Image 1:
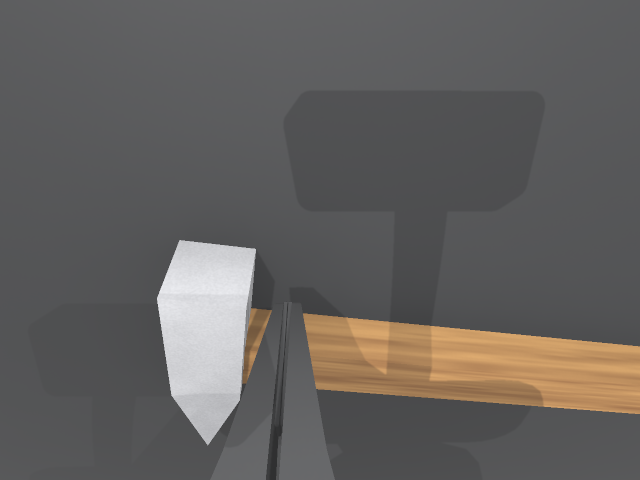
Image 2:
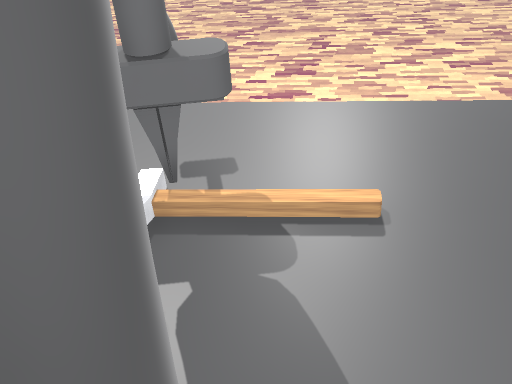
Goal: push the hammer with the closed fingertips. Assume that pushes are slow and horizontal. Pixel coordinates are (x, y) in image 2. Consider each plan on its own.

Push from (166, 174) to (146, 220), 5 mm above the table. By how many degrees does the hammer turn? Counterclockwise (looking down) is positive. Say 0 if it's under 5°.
27

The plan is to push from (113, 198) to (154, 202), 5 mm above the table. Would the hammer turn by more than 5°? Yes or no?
No

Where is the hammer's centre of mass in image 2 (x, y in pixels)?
(160, 199)
